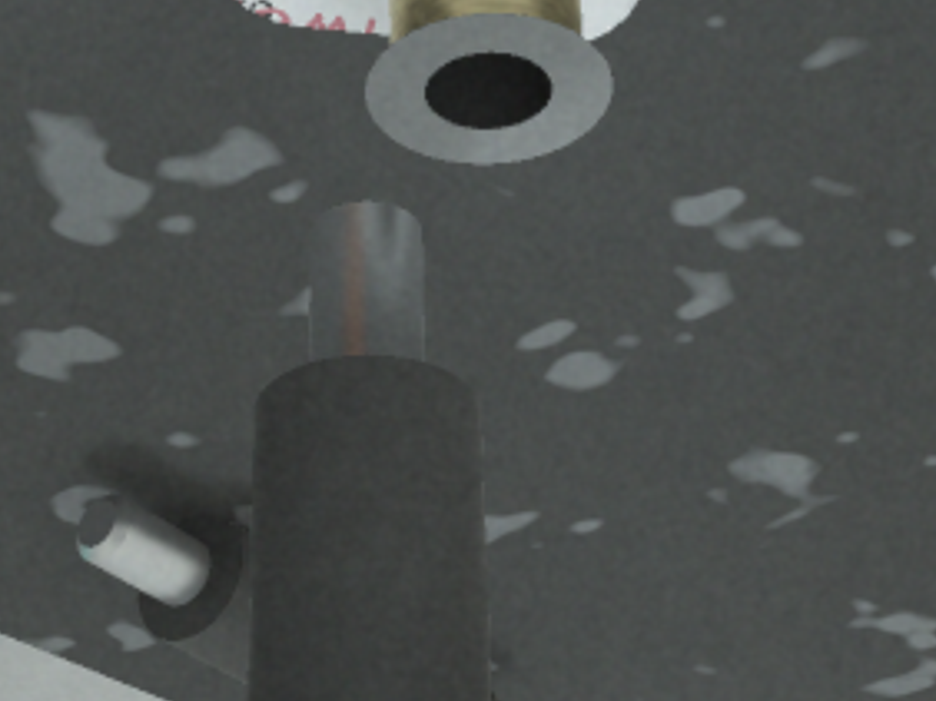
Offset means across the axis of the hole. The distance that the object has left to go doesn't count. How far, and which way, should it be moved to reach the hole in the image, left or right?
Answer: 6.1 mm right
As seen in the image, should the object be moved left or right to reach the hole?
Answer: Right
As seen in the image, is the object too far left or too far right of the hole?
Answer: Too far left
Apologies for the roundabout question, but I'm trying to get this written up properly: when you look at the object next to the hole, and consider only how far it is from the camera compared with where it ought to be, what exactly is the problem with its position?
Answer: It's too far from the camera
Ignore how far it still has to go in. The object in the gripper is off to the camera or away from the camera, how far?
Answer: Away from the camera, 6.8 mm.
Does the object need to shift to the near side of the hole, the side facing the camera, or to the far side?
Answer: near
